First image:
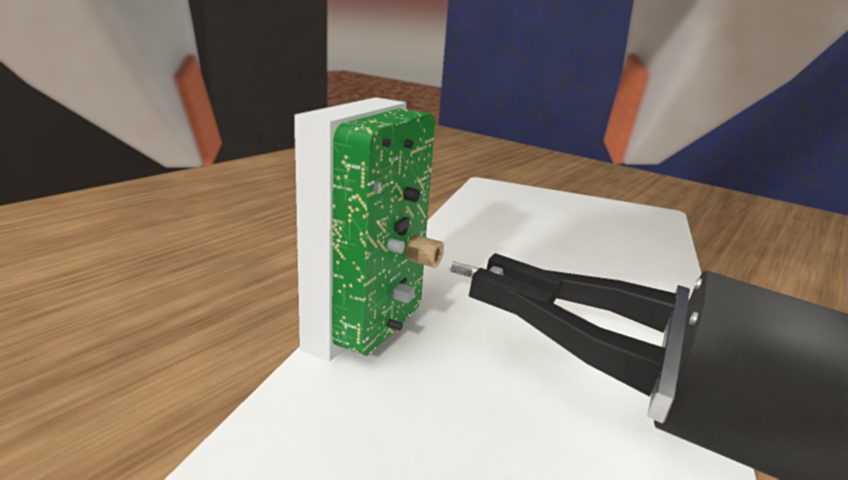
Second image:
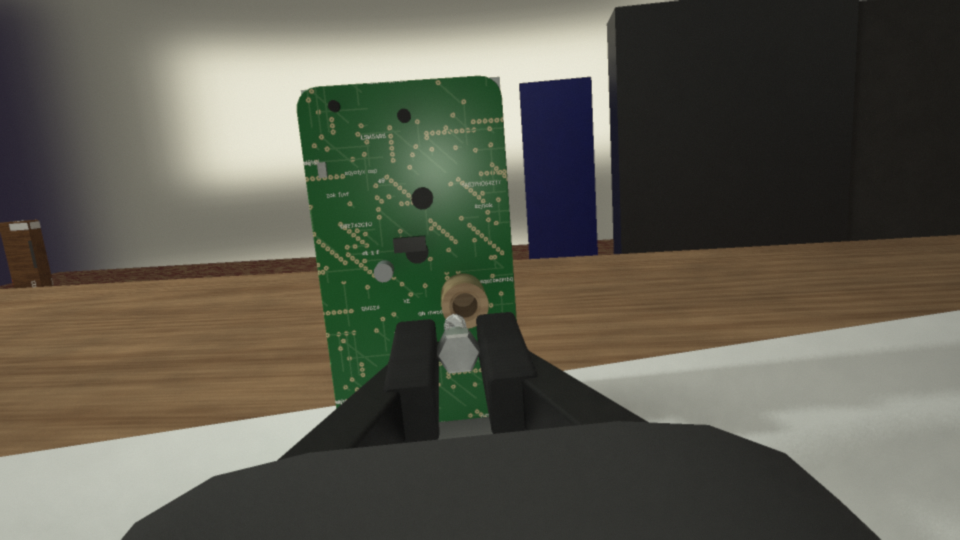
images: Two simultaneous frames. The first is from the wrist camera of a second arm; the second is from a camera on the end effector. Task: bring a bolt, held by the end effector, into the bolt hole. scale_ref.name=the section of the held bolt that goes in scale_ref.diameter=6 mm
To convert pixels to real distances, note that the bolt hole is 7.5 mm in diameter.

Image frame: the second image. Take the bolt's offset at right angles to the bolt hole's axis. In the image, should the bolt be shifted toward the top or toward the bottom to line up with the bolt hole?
Toward the top
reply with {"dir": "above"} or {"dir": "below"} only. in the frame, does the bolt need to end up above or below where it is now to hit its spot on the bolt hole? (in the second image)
{"dir": "above"}
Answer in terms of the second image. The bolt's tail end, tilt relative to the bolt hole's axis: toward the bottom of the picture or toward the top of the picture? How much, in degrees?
0.0 deg
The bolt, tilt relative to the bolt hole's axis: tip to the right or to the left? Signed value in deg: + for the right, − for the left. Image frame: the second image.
0.0
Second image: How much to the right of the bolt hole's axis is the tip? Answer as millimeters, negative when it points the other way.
-3
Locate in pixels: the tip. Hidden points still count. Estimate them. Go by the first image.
(451, 266)
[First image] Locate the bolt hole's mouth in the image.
(438, 254)
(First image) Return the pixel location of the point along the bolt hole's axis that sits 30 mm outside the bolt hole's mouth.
(494, 270)
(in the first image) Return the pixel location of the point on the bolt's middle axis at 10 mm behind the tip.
(470, 271)
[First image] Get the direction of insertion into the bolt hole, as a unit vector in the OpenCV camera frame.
[-0.89, -0.23, 0.39]
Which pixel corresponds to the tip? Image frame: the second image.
(455, 324)
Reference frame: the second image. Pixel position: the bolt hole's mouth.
(465, 306)
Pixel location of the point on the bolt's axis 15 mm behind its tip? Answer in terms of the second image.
(457, 341)
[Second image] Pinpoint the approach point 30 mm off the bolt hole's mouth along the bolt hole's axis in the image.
(471, 336)
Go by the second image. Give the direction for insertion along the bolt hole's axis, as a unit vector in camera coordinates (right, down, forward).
[-0.08, -0.18, 0.98]
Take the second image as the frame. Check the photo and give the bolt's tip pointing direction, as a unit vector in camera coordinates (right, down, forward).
[-0.08, -0.18, 0.98]
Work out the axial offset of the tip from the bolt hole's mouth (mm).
9
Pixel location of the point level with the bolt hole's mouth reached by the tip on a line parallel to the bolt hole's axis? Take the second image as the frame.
(454, 315)
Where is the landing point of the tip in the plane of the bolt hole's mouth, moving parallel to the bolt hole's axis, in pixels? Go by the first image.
(434, 261)
